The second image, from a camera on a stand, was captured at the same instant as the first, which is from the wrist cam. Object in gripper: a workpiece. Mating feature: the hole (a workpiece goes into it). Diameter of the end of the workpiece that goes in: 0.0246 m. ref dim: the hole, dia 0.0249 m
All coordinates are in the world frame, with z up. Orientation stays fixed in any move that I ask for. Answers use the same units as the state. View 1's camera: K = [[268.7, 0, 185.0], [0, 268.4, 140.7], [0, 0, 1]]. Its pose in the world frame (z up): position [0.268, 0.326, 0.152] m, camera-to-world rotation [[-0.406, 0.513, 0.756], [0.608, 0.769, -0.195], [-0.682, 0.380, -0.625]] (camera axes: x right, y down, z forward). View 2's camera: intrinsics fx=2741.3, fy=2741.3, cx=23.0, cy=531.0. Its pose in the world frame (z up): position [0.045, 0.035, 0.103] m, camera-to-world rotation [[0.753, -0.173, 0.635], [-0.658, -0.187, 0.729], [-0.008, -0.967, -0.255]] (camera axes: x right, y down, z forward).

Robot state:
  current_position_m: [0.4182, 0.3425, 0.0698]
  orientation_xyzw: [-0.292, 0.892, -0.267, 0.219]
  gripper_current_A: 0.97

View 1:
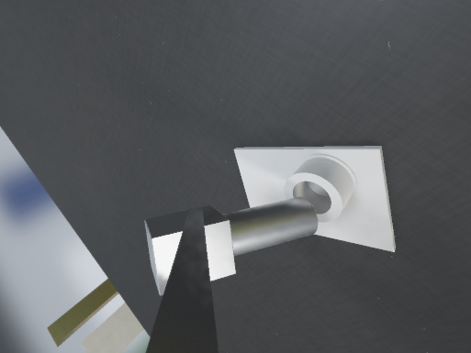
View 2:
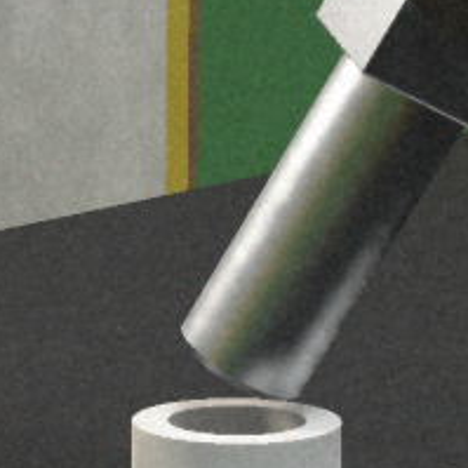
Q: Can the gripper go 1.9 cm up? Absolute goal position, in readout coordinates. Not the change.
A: [0.4182, 0.3425, 0.0888]
